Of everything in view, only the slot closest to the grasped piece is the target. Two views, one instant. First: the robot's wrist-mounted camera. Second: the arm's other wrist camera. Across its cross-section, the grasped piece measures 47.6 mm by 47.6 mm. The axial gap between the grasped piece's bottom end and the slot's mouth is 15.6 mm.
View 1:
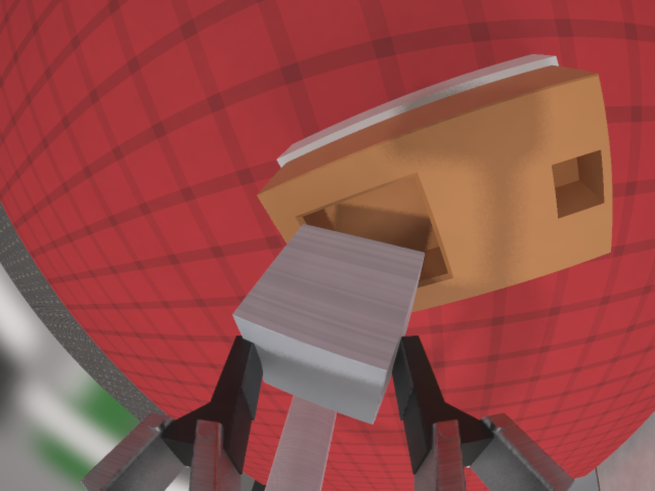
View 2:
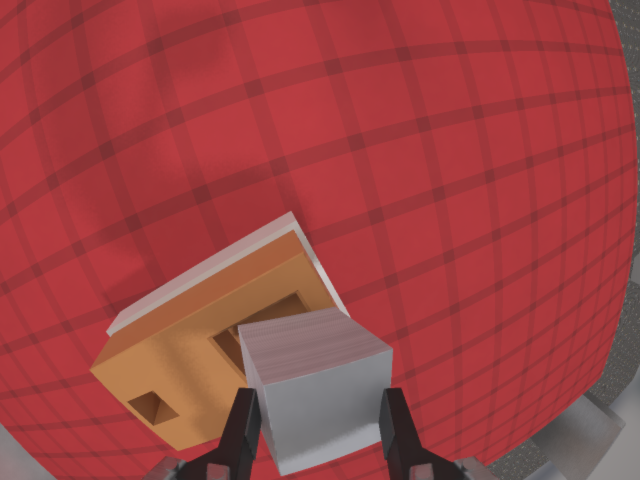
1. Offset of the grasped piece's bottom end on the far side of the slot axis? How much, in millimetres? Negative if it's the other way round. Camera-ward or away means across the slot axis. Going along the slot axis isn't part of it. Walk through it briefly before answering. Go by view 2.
View 2: leading end at x=292, y=359, slot at x=278, y=352
View 1: leading end at x=359, y=281, slot at x=378, y=248
Let g be the gap along the axis, d the offset away from view 2's camera, and s the offset to the right in view 2
s ≈ 6.6 mm
In view 2 it looks 4.2 mm out along the axis: 0.6 g + 0.8 d - 0.03 s = 4.2
In view 1 it looks 14.4 mm out along the axis: 0.57 g - 0.82 d + 0.05 s = 14.4
Solving: g = 15.7 mm, d = -6.3 mm
Answer: -6.3
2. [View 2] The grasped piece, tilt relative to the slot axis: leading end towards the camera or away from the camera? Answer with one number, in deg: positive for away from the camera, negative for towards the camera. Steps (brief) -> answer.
Leading end at x=292, y=359
30 mm back along its center line: x=316, y=393
If it were straight, that would be at x=301, y=402
The difference has a component of 5.1 px towards the camera
At about 1.63 px/mm, that's 5.1 / 1.63 = 3.1 mm
Its tail end leans asin(3.1 / 30) = 6° that way, so its leading end points away from the camera
Answer: 6
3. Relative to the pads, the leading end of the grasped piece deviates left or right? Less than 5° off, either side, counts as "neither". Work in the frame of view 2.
Left
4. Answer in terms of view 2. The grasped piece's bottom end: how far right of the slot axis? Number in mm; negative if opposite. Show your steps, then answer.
Leading end at x=292, y=359, slot at x=278, y=352
Gap along the axis ≈ 15.6 mm
Pushed straight in, it lands at x=288, y=341
Its miss has a component of 12.2 px right
Scale that way ≈ 1.86 px/mm
Offset = 12.2 / 1.86 = 6.6 mm
Answer: 6.6
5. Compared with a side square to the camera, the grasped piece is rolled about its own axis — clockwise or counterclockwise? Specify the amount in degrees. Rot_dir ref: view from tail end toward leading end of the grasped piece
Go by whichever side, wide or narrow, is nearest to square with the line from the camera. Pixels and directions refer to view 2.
24° clockwise
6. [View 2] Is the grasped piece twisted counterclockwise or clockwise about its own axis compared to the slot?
Clockwise
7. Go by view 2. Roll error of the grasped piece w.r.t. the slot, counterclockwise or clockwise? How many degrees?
27° clockwise
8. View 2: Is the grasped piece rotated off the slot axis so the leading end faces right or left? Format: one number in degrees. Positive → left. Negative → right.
13
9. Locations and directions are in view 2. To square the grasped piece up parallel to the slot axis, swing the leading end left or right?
Right
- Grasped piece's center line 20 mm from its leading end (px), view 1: x=342, y=317
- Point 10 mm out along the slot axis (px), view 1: x=376, y=262
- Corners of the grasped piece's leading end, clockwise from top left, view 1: x=303, y=223, x=425, y=252, x=406, y=329, x=312, y=301
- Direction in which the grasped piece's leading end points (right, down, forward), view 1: [0.40, -0.61, 0.68]
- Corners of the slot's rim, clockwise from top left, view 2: x=211, y=339, x=296, y=294, x=340, y=361, x=263, y=398
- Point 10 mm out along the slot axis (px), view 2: x=279, y=364
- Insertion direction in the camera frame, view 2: [-0.19, -0.28, 0.94]
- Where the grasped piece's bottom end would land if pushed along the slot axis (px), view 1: x=363, y=259
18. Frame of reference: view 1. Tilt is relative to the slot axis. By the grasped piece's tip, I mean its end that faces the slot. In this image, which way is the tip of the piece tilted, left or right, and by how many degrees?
Right, 12 degrees
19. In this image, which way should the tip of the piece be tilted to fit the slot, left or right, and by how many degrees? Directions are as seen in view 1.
Left, 12 degrees
